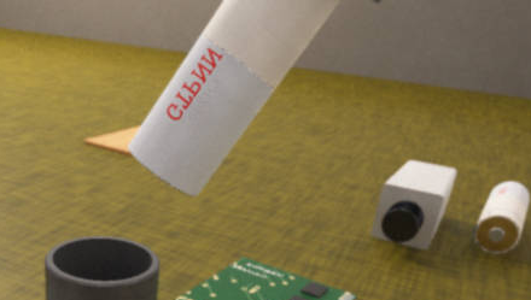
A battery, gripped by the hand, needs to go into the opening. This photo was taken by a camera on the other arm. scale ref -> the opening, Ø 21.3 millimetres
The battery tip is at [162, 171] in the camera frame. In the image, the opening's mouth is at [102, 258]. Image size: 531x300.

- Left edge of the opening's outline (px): [52, 255]
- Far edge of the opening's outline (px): [105, 238]
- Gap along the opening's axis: 16.6 mm
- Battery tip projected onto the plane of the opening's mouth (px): [157, 241]
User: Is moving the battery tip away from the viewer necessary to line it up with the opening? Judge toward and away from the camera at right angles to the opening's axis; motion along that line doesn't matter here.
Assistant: No
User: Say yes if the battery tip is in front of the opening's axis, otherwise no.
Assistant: No
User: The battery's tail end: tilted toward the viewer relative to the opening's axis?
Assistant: No
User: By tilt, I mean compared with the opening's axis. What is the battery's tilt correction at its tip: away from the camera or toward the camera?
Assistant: The tip needs 4° away from the camera.
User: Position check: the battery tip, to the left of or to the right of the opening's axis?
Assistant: Right
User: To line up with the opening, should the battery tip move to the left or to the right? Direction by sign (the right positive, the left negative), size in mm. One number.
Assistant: -11.8
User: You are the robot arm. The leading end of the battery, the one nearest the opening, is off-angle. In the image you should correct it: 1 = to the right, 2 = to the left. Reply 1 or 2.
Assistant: 1
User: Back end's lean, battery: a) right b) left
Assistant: a
